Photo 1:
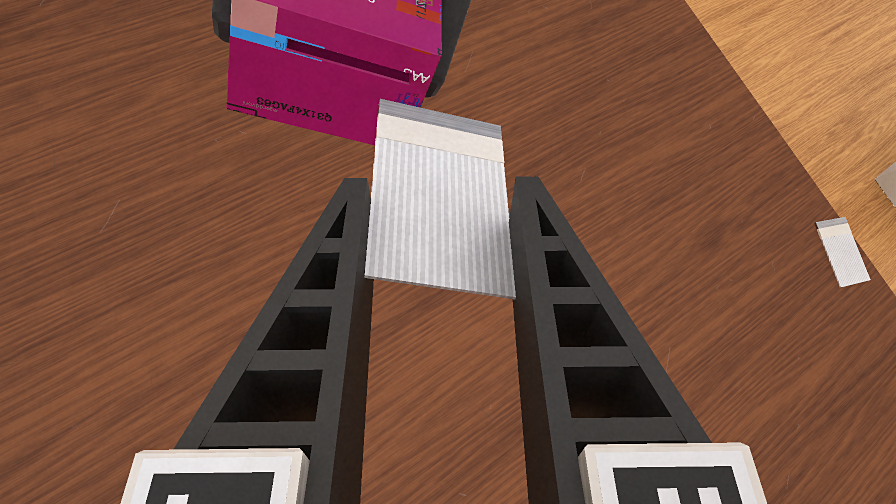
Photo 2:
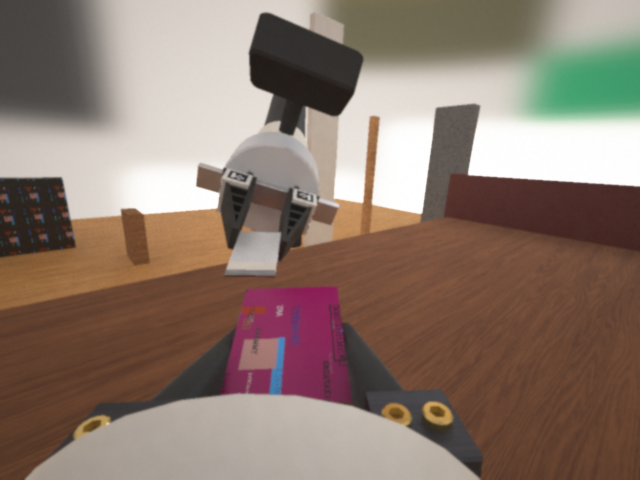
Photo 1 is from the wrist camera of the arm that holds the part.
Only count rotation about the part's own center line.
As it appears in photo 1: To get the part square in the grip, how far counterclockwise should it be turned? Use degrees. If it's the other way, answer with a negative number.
+16
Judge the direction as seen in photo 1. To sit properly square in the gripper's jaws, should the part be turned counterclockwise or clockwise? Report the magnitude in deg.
16° counterclockwise
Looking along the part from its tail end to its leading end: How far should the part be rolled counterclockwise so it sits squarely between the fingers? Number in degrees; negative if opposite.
+16
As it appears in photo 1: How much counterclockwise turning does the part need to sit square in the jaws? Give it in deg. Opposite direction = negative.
+16
